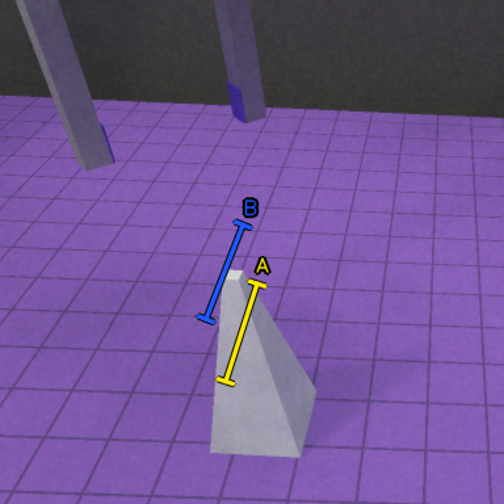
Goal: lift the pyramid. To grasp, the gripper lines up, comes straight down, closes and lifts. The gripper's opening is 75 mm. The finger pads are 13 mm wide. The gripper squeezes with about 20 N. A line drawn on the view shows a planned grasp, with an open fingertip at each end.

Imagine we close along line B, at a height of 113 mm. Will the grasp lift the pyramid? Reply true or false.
false
